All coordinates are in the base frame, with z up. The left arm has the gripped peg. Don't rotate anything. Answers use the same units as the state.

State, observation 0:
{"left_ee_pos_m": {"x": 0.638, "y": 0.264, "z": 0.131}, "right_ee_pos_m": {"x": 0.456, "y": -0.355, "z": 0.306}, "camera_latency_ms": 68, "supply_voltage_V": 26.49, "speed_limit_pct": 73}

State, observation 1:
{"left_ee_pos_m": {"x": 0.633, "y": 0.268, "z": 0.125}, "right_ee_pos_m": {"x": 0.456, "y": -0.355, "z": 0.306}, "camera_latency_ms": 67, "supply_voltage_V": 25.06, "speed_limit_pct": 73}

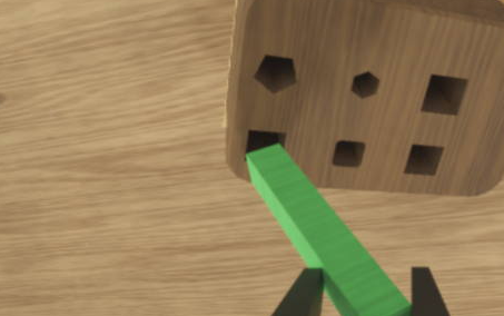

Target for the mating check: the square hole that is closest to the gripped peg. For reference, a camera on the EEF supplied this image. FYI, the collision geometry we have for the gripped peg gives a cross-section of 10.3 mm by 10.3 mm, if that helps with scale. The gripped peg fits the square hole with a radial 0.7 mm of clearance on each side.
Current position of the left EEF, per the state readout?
{"x": 0.633, "y": 0.268, "z": 0.125}

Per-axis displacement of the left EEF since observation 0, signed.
{"x": -0.005, "y": 0.004, "z": -0.006}
